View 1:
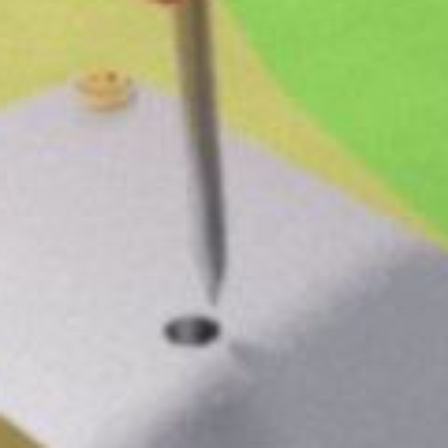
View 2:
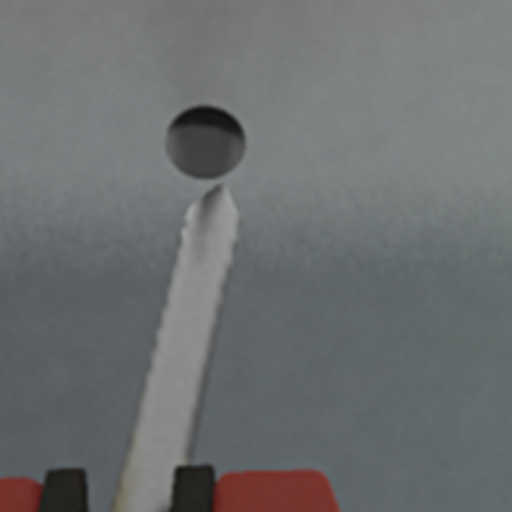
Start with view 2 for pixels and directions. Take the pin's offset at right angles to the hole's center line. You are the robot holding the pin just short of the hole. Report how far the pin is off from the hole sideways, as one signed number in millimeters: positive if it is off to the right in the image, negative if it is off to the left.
+1.5 mm
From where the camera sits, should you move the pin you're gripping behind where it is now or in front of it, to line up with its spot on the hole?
In front
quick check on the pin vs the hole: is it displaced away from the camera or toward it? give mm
away from the camera, 1.8 mm
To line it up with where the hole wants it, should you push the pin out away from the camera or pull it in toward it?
Pull in
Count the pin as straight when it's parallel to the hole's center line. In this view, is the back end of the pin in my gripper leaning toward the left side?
Yes
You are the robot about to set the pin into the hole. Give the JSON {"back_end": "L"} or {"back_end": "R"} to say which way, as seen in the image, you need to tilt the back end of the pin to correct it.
{"back_end": "R"}
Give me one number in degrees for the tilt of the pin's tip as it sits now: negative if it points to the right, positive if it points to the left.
-3°
